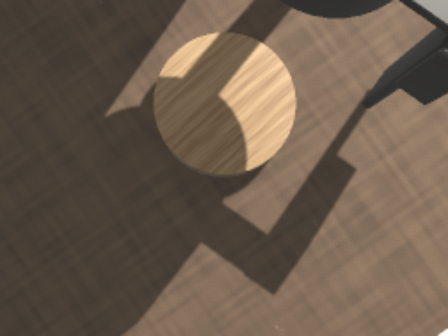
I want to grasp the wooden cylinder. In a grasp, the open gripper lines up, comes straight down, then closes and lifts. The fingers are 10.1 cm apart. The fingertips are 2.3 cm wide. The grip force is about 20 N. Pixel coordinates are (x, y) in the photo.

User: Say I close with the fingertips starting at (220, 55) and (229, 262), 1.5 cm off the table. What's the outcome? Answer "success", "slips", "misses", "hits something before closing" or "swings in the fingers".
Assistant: hits something before closing
